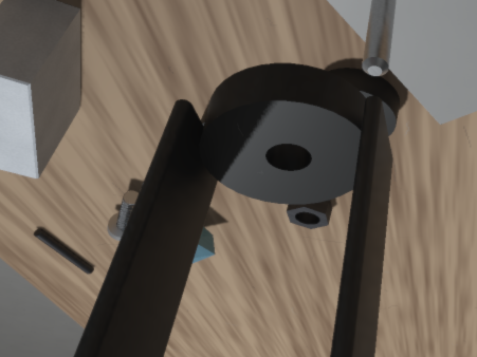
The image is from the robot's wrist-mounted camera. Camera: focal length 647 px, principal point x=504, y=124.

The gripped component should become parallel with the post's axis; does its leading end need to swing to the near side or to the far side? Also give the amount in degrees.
1° to the near side
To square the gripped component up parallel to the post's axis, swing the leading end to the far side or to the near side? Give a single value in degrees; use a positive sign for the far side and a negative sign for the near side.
-1
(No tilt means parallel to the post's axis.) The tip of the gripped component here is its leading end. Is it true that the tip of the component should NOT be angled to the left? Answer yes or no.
yes
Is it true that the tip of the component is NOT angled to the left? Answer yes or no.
no
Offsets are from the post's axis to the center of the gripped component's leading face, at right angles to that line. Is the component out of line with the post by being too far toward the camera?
Yes
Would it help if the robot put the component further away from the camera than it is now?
Yes
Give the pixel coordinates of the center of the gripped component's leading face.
x=293, y=119
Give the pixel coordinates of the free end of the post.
x=374, y=71
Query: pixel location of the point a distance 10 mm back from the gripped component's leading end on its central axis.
x=289, y=154
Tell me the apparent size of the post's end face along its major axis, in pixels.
14
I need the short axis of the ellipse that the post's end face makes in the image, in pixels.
10
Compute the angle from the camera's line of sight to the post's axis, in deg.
45
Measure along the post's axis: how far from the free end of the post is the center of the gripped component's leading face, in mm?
23.1 mm
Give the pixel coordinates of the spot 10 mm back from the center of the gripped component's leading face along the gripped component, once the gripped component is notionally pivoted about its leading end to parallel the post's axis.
x=285, y=154
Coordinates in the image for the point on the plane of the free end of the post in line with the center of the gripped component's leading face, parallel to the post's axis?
x=310, y=49
